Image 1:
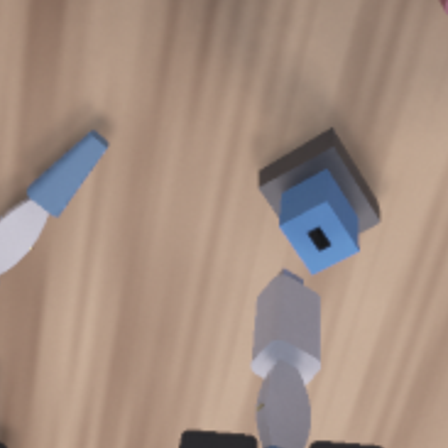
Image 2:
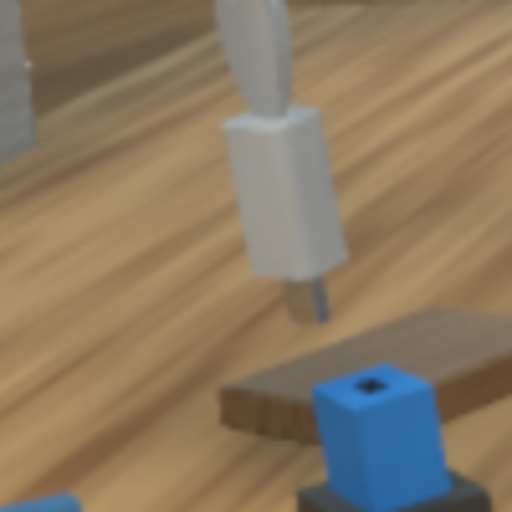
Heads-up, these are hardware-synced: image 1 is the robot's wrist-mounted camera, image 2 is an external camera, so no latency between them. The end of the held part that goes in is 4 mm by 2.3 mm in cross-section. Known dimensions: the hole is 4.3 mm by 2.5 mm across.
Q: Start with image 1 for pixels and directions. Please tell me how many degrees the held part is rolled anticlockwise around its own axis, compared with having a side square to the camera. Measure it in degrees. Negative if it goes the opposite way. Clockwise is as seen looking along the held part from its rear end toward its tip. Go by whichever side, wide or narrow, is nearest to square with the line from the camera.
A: -32.8

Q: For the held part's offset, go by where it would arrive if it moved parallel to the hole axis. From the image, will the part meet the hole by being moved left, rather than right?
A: No

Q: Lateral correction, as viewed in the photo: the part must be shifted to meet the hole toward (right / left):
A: Right

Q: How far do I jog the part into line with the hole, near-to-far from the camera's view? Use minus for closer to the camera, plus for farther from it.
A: -2 mm

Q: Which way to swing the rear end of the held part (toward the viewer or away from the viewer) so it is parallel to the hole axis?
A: toward

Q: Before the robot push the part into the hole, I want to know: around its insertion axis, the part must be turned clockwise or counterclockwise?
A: Clockwise

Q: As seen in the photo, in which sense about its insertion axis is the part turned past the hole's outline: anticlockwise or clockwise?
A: anticlockwise
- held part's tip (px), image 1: (289, 277)
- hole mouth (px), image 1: (319, 239)
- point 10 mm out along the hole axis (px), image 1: (318, 271)
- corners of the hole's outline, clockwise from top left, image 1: (305, 232), (319, 225), (332, 245), (319, 252)
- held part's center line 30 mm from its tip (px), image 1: (284, 403)
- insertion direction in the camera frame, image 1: [0.07, -0.61, 0.79]
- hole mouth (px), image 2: (370, 386)
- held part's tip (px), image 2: (310, 320)
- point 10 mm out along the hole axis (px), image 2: (353, 293)
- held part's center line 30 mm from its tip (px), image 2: (256, 40)
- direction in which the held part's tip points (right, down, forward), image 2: [0.19, 0.96, 0.22]
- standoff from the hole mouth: 0.8 cm
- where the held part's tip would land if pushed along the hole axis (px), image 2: (325, 398)
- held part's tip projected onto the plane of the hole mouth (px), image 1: (291, 250)

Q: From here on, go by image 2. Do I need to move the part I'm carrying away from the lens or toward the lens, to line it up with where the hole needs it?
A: I need to move it away from the lens.
